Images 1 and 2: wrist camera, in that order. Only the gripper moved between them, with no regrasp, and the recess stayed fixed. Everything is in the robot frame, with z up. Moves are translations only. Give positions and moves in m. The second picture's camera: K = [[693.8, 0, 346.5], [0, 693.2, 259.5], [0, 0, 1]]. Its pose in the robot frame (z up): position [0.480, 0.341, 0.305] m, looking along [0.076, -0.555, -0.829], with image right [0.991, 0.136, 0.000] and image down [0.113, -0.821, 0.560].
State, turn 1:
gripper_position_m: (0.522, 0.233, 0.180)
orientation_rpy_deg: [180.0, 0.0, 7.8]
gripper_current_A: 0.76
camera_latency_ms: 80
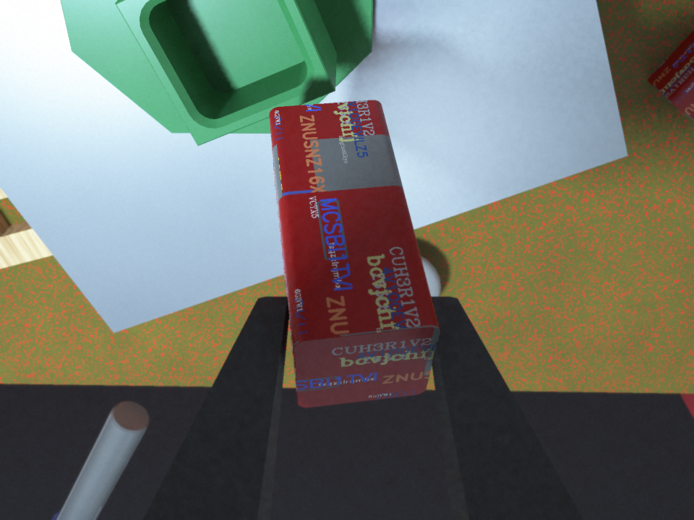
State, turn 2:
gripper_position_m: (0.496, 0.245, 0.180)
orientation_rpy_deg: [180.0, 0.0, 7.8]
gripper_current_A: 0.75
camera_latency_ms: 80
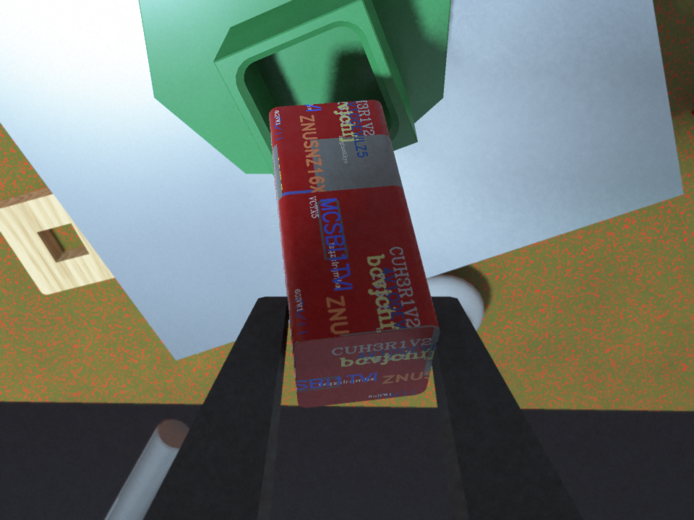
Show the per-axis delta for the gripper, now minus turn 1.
(-0.026, 0.012, 0.000)

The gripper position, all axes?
(0.496, 0.245, 0.180)

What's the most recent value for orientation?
[180.0, 0.0, 7.8]

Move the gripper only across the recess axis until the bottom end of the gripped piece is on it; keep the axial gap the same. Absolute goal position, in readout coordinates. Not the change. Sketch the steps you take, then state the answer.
Now at (0.496, 0.245, 0.180)
Move by (-0.003, 0.006, 0.000)
x: 0.496 - 0.003 = 0.493
y: 0.245 + 0.006 = 0.251
z: 0.180 + 0.000 = 0.180
=> (0.493, 0.251, 0.180)
